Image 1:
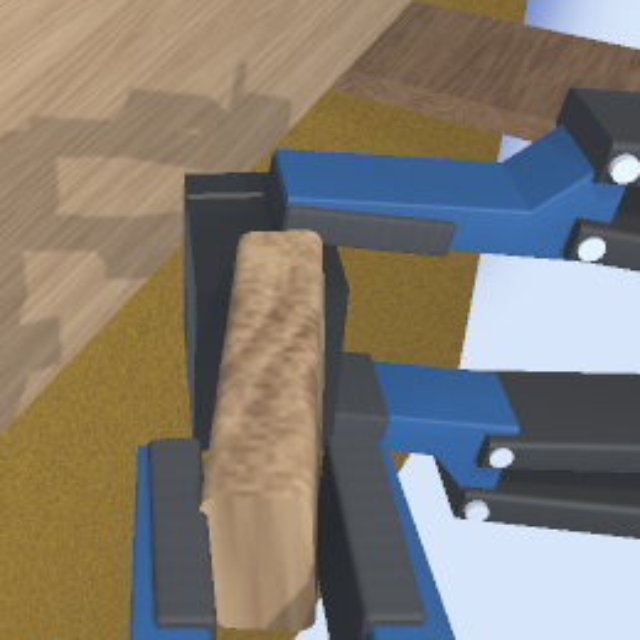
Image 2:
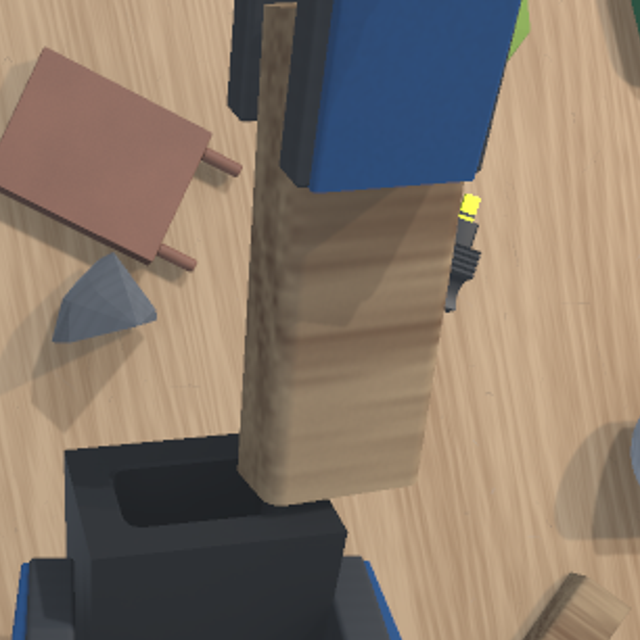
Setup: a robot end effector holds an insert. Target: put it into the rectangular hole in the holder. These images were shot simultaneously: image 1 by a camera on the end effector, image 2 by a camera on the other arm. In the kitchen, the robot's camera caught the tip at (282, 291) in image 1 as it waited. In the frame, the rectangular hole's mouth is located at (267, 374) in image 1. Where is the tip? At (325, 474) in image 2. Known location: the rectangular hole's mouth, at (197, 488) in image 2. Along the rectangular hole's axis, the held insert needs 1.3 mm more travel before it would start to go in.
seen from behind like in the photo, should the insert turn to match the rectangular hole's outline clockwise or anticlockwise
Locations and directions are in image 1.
clockwise
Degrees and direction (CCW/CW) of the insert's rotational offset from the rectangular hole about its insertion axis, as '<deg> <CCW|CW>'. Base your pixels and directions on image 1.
6 CCW
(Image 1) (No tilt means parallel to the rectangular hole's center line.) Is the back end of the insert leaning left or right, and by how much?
Left, 9°
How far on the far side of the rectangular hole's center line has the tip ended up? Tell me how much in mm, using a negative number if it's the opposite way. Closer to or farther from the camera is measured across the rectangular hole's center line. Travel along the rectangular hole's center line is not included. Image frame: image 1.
-17
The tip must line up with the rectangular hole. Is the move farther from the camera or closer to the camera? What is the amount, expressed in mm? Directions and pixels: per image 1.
17 mm farther
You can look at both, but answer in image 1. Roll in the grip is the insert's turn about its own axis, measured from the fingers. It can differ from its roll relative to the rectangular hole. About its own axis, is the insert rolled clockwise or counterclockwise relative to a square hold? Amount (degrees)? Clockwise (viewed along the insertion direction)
6° counterclockwise
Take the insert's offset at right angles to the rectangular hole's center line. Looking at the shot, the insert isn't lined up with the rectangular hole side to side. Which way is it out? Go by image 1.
Right
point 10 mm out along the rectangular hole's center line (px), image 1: (273, 412)
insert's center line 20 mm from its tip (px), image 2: (340, 338)
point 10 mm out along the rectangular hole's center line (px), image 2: (202, 429)
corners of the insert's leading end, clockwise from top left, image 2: (232, 465), (376, 444), (424, 483), (269, 508)
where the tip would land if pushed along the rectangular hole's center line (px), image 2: (324, 481)
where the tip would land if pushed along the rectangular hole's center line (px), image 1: (281, 287)
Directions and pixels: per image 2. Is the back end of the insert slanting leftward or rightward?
It slants leftward.
